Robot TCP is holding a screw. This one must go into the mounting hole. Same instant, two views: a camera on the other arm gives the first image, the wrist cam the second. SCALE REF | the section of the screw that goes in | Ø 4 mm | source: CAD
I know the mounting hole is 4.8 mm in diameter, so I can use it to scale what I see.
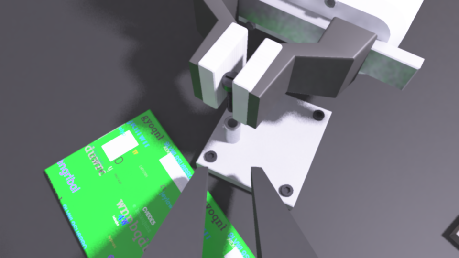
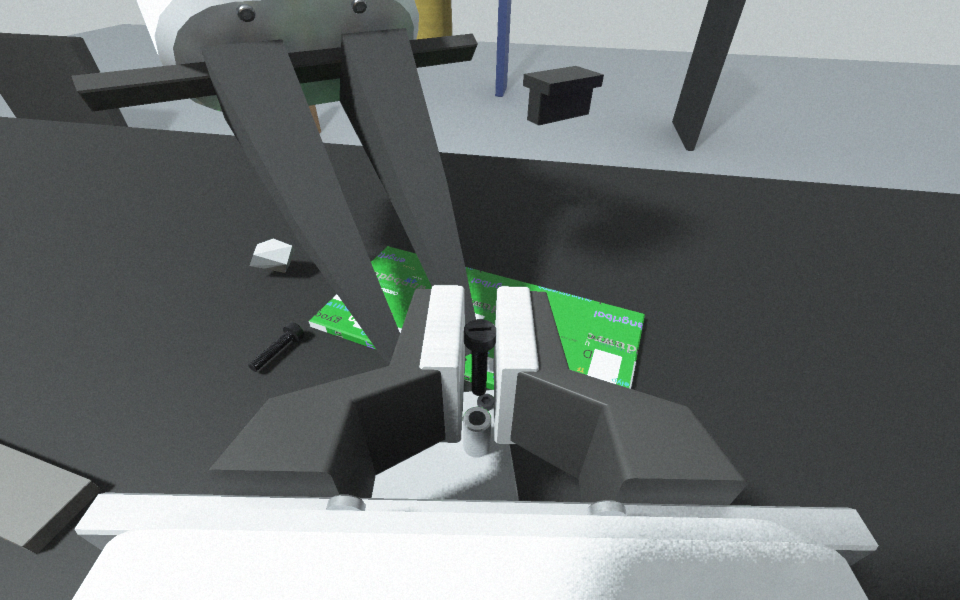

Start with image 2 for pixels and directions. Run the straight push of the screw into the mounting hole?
Yes. It's lined up and straight, so slide it straight in.
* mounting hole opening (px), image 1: (232, 122)
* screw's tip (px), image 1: (231, 108)
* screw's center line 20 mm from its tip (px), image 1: (231, 81)
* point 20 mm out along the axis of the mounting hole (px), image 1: (232, 99)
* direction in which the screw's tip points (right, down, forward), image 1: [0.01, 0.46, 0.89]
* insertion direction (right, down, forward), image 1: [0.01, 0.46, 0.89]
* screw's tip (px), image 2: (478, 390)
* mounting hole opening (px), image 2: (477, 418)
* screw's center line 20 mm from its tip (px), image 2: (479, 335)
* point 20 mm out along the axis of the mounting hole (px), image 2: (477, 371)
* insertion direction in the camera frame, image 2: [-0.01, 0.76, 0.66]
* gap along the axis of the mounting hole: 12.5 mm
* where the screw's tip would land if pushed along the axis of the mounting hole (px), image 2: (478, 417)
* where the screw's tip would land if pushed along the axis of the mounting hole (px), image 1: (231, 122)
